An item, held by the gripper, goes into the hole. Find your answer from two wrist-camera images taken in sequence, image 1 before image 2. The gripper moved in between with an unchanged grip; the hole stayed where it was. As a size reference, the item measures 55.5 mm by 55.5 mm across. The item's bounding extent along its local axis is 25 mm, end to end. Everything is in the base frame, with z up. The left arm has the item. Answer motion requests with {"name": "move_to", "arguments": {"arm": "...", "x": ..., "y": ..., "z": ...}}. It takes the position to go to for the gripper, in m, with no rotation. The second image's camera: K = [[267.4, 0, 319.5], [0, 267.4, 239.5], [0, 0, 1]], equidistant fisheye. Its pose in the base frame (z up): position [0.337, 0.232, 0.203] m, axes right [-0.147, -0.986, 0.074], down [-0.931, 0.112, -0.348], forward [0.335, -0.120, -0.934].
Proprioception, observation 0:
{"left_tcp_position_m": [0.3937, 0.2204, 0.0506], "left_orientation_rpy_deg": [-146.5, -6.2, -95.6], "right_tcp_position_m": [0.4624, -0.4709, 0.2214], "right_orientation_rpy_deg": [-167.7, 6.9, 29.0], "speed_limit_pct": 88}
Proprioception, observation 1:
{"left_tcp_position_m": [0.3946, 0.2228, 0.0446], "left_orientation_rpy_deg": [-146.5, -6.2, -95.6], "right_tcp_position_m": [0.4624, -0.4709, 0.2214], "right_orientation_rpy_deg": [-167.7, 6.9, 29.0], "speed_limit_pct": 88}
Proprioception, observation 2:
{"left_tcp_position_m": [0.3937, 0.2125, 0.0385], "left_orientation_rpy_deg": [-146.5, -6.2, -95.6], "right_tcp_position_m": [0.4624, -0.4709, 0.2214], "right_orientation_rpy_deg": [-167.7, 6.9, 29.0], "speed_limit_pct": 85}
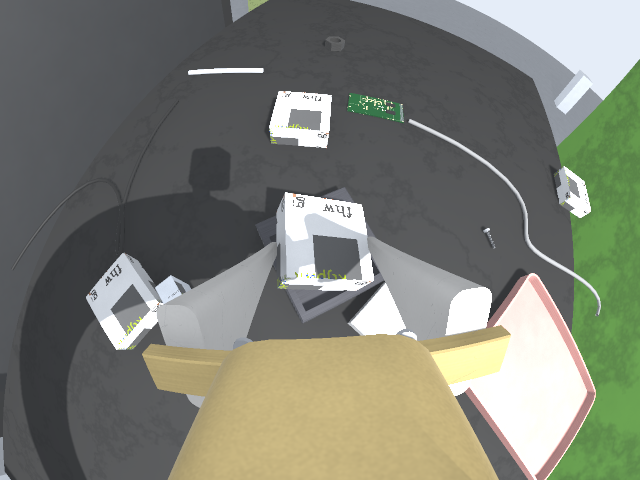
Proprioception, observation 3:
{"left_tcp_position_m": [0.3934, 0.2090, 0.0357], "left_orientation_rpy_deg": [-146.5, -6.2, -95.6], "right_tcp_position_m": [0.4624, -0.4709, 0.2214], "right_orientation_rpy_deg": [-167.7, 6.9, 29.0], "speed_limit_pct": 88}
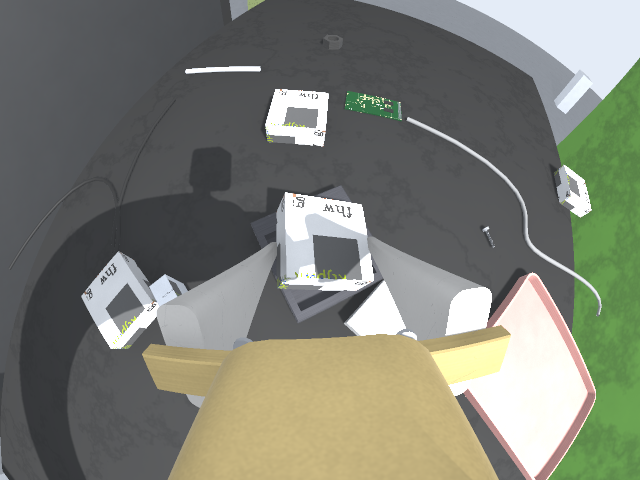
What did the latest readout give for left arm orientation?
[-146.5, -6.2, -95.6]
